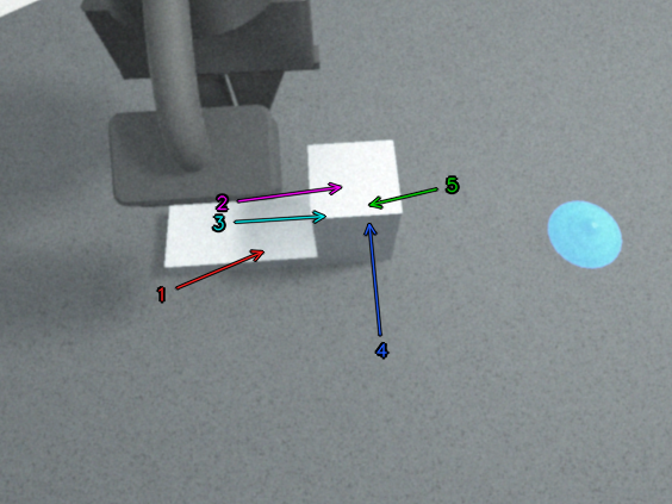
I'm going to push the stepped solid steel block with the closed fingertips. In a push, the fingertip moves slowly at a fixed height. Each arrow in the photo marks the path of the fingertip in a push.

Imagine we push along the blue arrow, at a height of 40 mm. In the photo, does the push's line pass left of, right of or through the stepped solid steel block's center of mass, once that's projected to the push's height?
Right of it

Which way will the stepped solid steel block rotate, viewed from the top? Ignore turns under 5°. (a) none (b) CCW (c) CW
b
